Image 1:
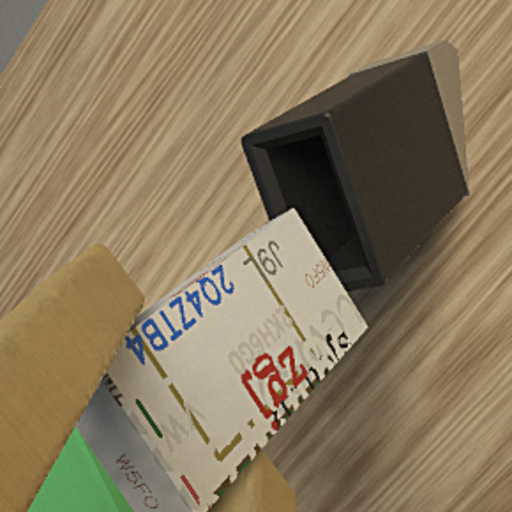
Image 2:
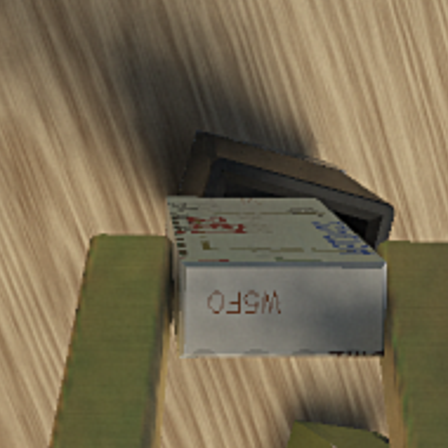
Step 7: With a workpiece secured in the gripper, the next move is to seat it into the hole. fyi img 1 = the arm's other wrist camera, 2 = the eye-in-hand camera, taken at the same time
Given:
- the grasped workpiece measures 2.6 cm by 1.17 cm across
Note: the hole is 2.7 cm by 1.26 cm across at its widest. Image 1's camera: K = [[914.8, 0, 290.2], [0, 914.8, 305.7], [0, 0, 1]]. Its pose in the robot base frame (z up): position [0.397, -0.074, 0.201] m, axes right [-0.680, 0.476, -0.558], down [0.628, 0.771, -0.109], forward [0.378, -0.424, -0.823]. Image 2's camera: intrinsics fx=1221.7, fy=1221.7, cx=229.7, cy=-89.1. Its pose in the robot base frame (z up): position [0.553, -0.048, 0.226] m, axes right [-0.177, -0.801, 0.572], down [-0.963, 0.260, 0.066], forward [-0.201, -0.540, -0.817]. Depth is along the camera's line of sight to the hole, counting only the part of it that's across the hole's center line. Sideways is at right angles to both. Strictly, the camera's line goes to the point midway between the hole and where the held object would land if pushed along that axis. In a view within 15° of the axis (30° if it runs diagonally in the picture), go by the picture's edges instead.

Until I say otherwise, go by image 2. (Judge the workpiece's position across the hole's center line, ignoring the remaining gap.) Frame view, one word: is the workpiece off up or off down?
up
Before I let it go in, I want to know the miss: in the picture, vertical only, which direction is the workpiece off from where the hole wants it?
Up
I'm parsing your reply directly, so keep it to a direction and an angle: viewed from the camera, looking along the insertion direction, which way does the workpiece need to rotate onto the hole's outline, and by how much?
clockwise 15°
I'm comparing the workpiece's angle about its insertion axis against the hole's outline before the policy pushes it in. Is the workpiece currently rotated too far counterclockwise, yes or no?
Yes.
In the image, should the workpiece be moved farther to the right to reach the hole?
Yes
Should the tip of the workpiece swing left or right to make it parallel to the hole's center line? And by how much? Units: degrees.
0°
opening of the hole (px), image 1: (311, 211)
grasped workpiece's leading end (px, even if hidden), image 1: (309, 278)
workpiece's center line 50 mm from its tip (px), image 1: (159, 416)
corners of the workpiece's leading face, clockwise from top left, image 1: (255, 233), (294, 211), (364, 323), (323, 342)
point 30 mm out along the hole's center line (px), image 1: (233, 272)
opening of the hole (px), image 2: (290, 236)
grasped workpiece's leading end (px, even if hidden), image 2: (240, 231)
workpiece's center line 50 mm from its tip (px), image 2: (275, 294)
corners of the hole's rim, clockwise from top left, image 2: (228, 182), (371, 222), (352, 291), (209, 251)
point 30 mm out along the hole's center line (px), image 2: (316, 269)
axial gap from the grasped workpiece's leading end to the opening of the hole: 9.2 mm
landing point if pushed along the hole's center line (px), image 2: (235, 223)
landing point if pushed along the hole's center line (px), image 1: (329, 259)
